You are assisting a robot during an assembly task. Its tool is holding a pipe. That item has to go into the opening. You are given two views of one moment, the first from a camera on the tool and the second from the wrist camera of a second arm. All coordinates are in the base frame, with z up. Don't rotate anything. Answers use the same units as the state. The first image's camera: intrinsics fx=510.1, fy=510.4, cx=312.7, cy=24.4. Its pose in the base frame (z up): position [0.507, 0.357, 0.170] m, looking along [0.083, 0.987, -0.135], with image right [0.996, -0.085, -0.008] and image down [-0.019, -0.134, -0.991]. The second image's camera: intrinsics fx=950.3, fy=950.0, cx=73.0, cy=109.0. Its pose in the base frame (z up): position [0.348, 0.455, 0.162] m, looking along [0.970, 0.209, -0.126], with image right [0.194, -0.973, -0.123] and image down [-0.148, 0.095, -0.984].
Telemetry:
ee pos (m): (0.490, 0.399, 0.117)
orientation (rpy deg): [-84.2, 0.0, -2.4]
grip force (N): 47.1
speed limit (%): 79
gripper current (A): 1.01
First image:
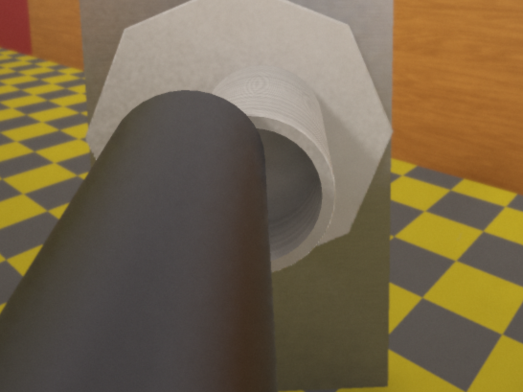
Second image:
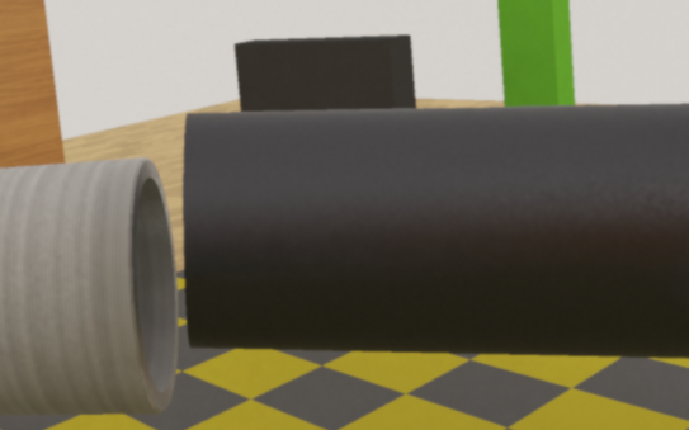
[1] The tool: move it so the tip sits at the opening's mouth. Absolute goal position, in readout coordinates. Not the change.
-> (0.504, 0.407, 0.104)
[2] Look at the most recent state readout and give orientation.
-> [-84.2, 0.0, -2.4]
